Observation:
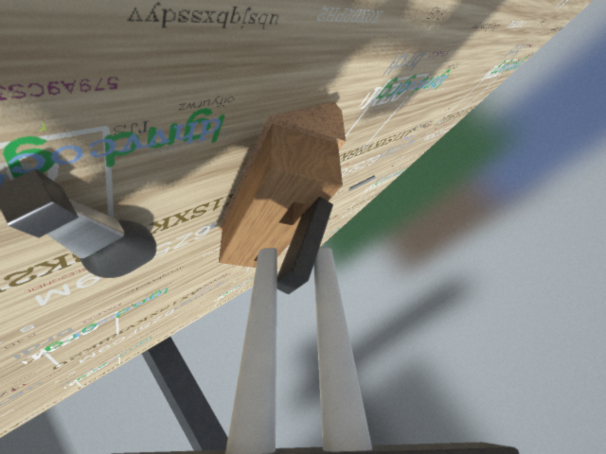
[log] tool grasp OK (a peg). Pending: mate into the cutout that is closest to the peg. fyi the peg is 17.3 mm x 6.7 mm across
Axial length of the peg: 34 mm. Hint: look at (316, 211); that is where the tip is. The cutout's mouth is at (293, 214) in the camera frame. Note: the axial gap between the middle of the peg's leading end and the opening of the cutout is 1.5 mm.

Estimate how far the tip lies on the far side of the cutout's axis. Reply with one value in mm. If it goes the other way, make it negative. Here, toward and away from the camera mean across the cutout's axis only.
-4.1
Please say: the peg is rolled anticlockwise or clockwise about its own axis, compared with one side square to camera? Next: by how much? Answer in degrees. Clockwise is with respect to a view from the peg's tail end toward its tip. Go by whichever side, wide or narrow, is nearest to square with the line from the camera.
Clockwise, 16 degrees
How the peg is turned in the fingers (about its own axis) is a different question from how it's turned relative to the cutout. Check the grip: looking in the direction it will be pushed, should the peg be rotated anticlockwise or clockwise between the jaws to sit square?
It should be rotated anticlockwise between the jaws.
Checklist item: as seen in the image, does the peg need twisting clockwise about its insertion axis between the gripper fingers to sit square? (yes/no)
No
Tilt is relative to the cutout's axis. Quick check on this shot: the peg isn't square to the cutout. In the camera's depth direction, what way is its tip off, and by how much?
Away from the camera, 8°
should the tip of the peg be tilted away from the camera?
no
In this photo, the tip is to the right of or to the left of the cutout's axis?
Right
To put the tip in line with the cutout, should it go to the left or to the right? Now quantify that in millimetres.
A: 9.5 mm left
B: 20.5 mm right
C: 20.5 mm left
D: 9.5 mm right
A
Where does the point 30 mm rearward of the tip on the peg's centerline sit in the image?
(293, 274)
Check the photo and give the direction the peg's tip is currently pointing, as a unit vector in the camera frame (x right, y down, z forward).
[0.30, -0.75, 0.59]
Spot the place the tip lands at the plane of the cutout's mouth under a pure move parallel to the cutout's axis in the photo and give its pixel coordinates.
(316, 208)
